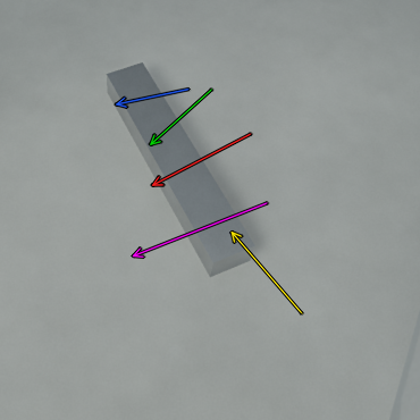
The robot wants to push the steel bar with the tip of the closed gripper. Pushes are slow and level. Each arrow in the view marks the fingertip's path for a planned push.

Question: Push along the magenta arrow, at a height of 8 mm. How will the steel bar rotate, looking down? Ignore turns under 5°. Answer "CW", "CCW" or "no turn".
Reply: CW
